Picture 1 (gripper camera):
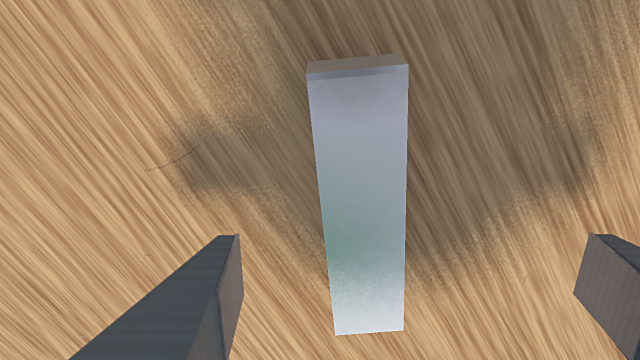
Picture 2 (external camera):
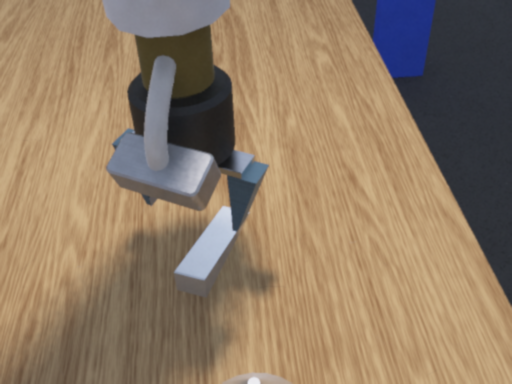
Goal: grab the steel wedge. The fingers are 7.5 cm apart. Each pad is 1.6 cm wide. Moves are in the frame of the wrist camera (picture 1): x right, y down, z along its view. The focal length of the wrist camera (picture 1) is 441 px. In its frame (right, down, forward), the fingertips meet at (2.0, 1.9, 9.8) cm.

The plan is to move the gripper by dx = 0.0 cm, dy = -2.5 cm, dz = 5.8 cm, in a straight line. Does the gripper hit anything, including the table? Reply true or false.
true

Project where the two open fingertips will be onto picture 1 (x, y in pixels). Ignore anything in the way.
(270, 162) and (482, 162)
